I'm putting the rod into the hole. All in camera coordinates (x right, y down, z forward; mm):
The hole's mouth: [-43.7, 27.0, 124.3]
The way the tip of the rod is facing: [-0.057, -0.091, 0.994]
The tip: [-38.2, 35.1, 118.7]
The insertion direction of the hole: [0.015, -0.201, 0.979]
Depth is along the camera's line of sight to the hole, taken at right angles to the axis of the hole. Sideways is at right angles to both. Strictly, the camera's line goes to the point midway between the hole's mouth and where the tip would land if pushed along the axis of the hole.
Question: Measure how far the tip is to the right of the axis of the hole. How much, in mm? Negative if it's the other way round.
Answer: +8.6
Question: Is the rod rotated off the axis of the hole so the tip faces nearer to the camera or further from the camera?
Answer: further
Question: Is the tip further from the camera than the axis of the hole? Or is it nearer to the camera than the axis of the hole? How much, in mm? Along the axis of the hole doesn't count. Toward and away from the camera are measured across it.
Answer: further, 1.9 mm
